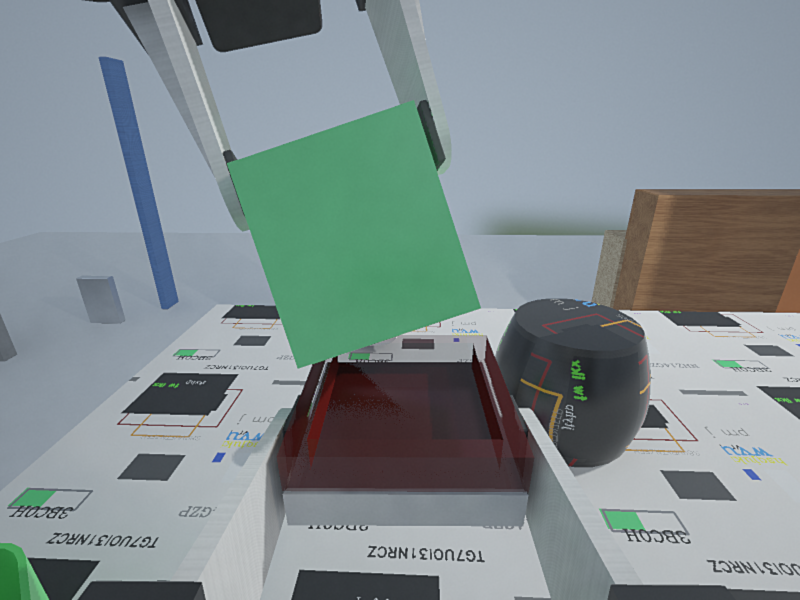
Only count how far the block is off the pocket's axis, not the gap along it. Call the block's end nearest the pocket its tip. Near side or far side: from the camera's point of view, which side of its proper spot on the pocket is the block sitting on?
Far side
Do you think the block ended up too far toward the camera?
No
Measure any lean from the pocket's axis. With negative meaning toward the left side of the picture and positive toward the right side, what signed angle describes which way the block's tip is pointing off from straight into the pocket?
+18°
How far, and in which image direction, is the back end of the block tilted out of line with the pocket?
18° to the left
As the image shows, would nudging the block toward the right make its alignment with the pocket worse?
No
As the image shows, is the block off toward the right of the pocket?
No
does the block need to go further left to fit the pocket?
no
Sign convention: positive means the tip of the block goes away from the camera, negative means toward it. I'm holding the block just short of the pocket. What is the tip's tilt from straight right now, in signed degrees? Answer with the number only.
-21
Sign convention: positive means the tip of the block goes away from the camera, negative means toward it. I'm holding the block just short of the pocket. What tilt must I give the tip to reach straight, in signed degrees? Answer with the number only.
21
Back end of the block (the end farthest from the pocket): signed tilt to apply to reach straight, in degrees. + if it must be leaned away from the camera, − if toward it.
-21°
